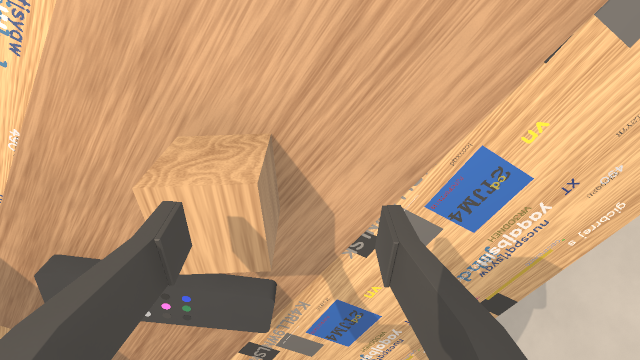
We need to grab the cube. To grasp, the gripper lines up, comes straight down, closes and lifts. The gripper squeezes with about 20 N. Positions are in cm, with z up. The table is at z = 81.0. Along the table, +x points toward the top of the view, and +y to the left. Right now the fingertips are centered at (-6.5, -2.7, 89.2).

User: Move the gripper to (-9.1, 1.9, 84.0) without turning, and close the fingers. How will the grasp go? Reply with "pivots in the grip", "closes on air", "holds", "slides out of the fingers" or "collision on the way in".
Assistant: holds
